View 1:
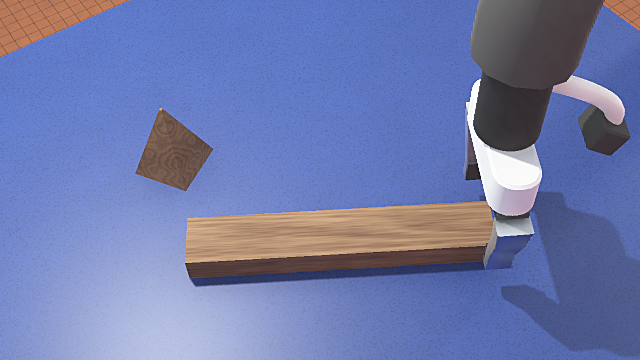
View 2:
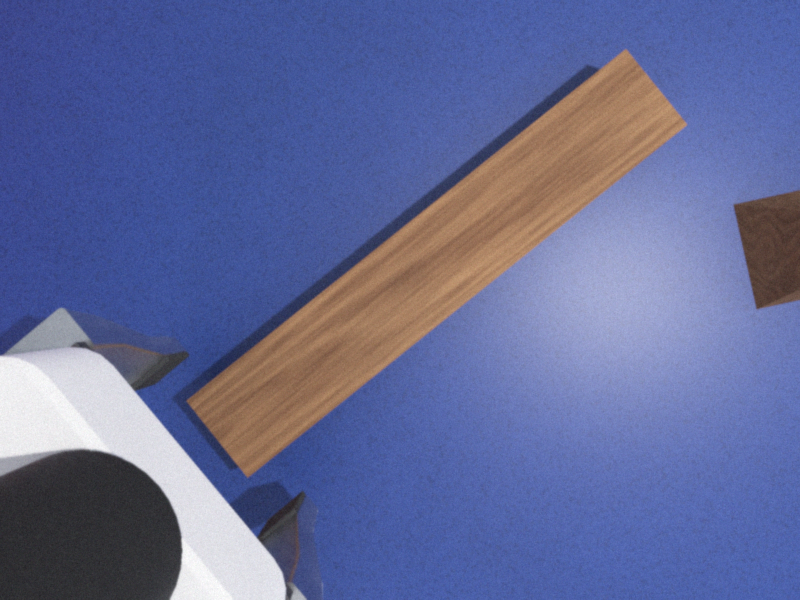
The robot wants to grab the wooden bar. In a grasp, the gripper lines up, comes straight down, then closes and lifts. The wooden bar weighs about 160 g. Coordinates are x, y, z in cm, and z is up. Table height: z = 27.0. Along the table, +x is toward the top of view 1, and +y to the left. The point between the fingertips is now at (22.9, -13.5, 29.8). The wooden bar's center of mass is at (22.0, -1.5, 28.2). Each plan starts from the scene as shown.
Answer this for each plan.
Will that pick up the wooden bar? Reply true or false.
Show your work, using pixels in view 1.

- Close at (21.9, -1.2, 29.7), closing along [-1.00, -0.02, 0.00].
Open fingertips: (335, 192) and (338, 271)
Their height above the table: 2.7 cm
Way in: clear.
Between the pads: nothing. They close 0.3 cm short of it.
Answer: false

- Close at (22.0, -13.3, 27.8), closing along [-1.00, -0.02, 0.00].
Open fingertips: (475, 201) and (488, 279)
Their height above the table: 0.8 cm
Way in: clear.
The fingers overlap it by 1.6 cm from their tips.
Width at the pads: 4.3 cm
Once gripped, the pads press on it head-on.
Weight: about 160 g
Center of mass: (340, 239), 12.0 cm horizontally from the middle of where it's gripped
The pads can hold that.
Answer: true
